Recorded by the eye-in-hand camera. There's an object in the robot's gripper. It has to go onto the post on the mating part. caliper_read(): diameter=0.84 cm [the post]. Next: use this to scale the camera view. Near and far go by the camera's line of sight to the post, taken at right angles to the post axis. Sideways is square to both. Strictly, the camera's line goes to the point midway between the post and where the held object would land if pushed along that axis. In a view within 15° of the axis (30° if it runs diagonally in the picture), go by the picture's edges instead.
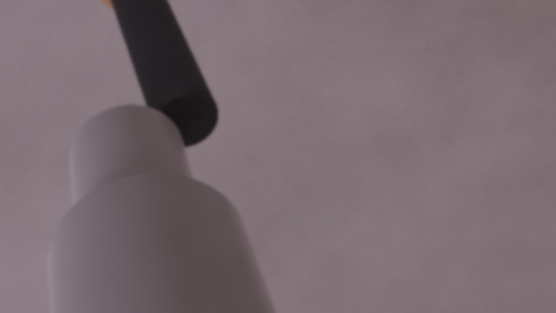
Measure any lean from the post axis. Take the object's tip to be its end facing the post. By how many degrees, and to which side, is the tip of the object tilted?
2° to the right
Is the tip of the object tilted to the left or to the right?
The tip is tilted to the right.
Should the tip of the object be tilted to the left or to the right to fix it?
The tip should be tilted to the left.
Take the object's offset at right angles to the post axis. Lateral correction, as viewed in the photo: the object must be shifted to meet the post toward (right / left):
Right
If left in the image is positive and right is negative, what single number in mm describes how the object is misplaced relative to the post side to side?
+8.6 mm
